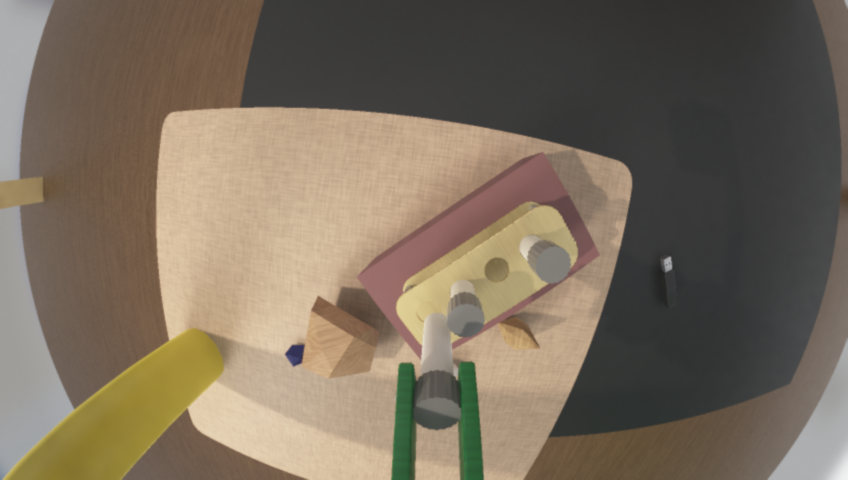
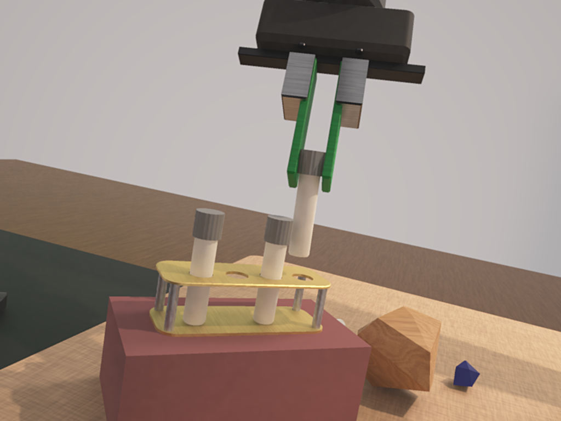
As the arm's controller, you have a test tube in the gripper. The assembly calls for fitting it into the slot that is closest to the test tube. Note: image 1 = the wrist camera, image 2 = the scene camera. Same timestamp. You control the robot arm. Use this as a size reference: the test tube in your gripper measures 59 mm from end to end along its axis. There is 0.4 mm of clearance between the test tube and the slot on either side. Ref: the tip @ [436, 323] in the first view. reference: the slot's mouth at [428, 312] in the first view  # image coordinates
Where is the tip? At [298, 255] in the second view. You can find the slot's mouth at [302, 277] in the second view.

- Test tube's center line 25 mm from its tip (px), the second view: [304, 211]
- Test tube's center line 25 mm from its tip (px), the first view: [437, 353]
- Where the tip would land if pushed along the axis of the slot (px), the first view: [437, 312]
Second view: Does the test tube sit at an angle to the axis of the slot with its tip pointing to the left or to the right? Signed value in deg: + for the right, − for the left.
2
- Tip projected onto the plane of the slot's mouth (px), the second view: [294, 275]
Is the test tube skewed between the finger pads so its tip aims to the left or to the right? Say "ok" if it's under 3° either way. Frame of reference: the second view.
ok
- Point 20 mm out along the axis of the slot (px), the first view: [426, 330]
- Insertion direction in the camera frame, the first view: [0.08, -0.18, 0.98]
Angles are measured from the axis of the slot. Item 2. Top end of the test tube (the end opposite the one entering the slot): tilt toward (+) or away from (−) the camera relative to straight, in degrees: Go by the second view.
-3°
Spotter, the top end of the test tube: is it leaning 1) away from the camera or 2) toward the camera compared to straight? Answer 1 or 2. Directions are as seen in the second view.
1
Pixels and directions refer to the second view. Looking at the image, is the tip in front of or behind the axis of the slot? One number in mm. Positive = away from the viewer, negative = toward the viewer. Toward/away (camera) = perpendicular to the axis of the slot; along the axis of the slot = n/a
0.2
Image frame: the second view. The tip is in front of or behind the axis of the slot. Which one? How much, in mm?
0.2 mm behind
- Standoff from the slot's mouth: 12.2 mm
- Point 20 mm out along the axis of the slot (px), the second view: [308, 243]
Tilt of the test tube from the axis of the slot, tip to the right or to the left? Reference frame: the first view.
Left
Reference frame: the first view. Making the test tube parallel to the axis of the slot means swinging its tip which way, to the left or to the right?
Right
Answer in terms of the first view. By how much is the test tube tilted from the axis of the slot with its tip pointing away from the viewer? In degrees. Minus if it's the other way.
-2
